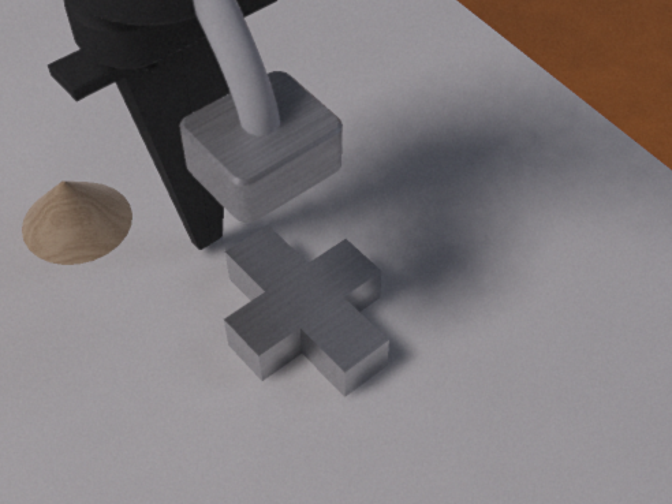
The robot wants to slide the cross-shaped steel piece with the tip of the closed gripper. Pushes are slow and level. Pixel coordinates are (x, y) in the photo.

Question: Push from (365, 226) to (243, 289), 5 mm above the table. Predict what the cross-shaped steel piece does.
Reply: It slides, and turns counterclockwise by about 35° (seen from above).
